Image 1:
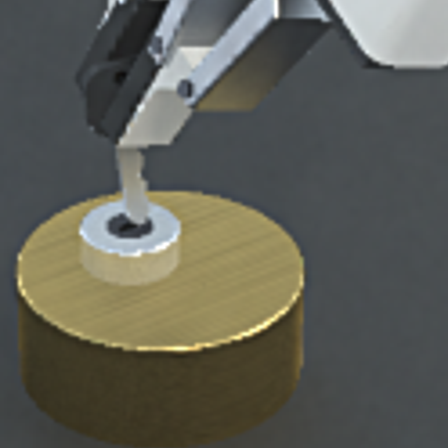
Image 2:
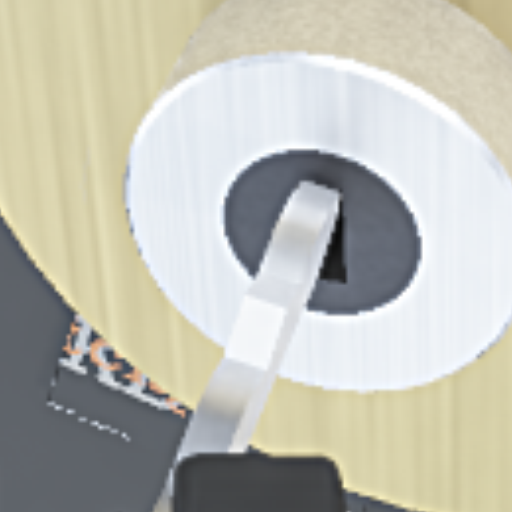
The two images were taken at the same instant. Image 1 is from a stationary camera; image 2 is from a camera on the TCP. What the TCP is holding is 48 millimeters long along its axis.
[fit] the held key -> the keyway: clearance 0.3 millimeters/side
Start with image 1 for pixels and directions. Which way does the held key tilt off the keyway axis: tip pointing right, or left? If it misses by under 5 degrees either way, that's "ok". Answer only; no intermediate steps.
Right
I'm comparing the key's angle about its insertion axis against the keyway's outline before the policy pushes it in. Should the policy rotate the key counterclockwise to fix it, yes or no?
Yes.
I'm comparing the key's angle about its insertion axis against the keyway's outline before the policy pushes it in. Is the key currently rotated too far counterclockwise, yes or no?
No.
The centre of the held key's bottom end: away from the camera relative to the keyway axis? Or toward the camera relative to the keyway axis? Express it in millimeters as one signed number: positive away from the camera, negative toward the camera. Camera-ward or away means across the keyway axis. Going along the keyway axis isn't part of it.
1.6
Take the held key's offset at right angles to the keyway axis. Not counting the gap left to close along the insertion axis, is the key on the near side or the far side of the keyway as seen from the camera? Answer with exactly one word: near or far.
far
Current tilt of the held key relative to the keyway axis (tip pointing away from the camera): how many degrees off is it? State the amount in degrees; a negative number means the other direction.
1
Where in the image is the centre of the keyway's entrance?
(129, 226)
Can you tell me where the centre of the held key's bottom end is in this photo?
(139, 221)
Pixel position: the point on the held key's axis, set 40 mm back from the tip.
(120, 90)
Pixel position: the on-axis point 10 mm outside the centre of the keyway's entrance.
(129, 193)
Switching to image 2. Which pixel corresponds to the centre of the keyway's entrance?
(321, 233)
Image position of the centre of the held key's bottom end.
(320, 197)
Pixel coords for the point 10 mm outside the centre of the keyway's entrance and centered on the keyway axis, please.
(277, 342)
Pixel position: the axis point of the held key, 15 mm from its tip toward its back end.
(239, 384)
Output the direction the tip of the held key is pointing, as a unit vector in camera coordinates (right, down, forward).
[0.31, -0.56, 0.77]
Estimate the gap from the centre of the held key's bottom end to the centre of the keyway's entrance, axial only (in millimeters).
0.3 mm
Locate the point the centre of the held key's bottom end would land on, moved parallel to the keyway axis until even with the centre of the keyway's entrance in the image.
(321, 194)
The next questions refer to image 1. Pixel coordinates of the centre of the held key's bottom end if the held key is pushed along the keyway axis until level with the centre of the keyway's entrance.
(139, 222)
